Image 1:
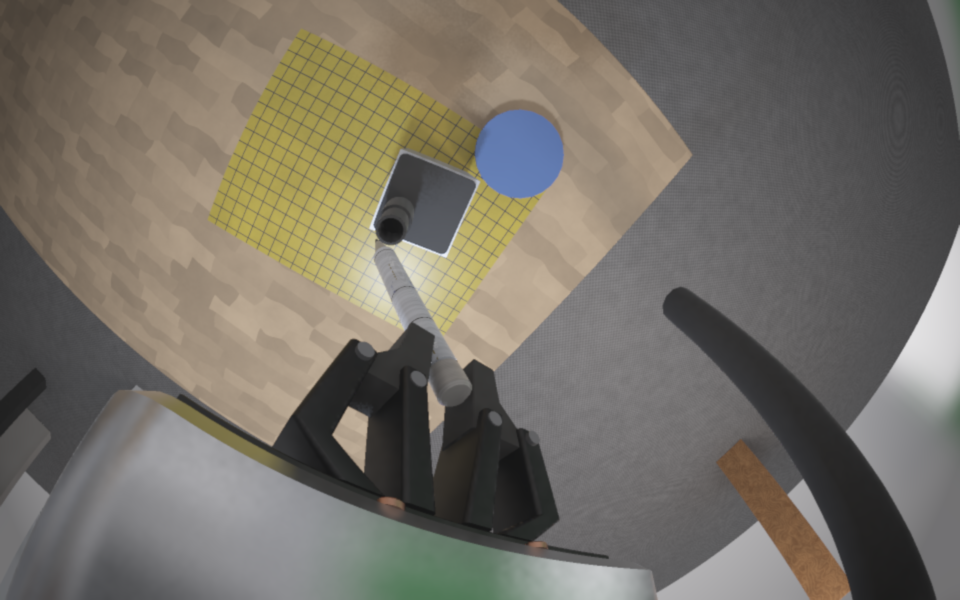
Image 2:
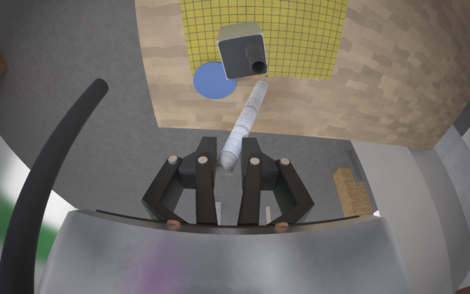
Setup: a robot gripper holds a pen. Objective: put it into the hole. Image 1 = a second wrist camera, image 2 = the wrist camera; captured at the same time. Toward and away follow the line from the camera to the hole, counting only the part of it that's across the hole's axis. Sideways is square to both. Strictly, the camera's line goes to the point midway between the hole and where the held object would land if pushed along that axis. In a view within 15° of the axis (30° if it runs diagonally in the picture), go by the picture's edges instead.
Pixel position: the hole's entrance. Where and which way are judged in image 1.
(390, 230)
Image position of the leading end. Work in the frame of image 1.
(376, 239)
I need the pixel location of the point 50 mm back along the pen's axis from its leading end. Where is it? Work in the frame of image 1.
(399, 286)
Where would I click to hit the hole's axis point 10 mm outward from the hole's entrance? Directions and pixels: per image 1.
(389, 234)
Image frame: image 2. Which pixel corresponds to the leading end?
(266, 75)
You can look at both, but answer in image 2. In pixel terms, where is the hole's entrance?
(258, 67)
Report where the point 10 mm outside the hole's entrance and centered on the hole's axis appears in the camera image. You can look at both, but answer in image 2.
(260, 71)
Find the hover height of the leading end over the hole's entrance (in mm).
23.8 mm
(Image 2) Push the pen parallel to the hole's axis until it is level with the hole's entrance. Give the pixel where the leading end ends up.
(263, 65)
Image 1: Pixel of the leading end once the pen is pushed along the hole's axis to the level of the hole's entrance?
(381, 229)
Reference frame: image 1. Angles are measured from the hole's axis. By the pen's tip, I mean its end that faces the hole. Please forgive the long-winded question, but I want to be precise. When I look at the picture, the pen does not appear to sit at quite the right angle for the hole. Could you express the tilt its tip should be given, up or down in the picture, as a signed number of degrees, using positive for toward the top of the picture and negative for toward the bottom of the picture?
-10°
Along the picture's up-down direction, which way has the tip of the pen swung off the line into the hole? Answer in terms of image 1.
Upward
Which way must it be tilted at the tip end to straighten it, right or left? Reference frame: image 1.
right
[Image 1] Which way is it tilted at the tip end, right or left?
left
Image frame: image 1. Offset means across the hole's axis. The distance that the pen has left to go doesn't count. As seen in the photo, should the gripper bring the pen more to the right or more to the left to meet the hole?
It should bring it more to the right.
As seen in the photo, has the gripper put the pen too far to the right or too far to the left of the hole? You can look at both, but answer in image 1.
It has put it too far to the left.
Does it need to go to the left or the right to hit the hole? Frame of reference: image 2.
left
